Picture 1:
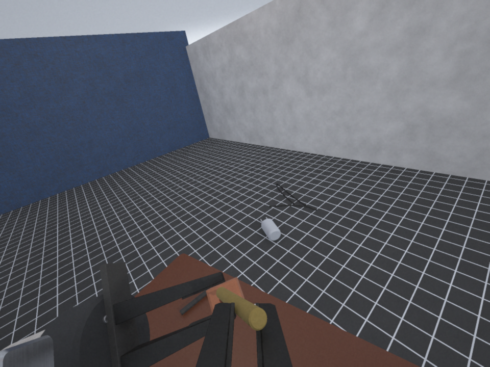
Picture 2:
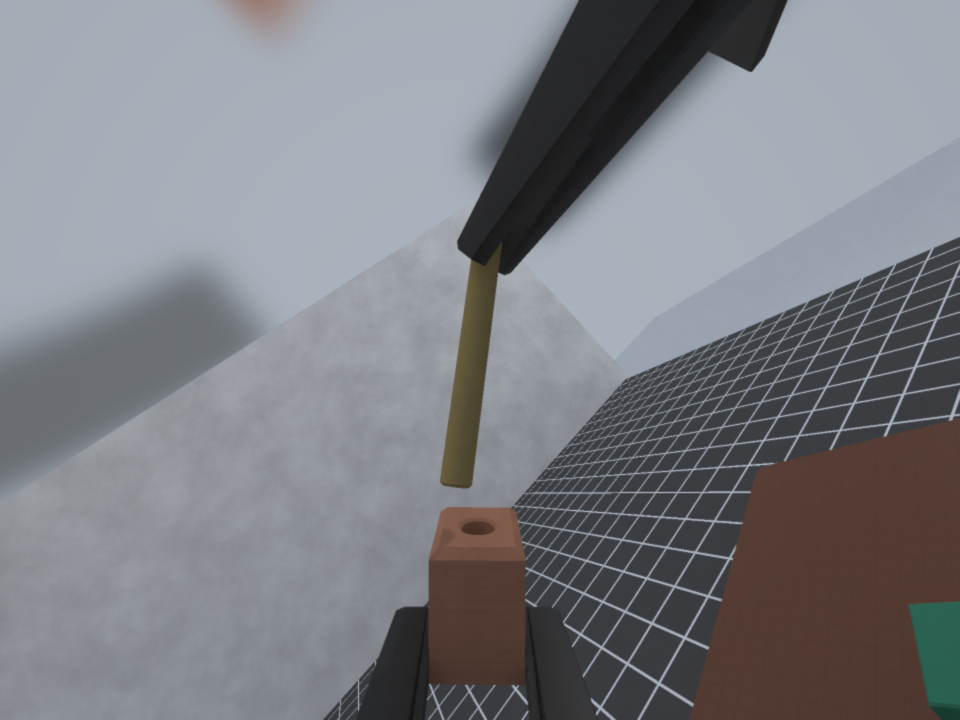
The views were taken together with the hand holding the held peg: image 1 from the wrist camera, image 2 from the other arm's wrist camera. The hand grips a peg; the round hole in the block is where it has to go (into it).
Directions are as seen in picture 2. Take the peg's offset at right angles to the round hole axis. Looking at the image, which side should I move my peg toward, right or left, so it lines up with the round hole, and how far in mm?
Right, 5 mm
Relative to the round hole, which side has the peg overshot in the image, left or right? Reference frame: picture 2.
Left
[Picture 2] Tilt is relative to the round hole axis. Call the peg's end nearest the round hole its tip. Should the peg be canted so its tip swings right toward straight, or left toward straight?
Right
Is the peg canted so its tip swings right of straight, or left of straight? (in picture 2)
Left
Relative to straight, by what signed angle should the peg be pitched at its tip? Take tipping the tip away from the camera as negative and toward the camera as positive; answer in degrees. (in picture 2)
-15°
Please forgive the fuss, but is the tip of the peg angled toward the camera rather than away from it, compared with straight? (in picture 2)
Yes
